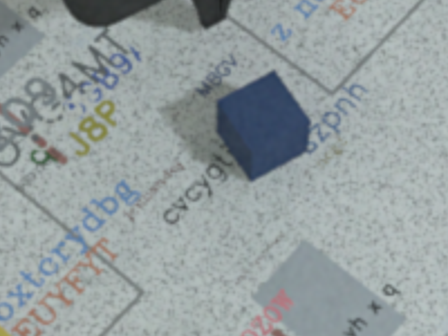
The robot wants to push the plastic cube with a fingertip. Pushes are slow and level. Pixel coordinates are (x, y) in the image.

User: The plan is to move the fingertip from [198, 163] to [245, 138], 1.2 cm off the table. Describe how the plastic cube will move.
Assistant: It slides along with almost no turn.
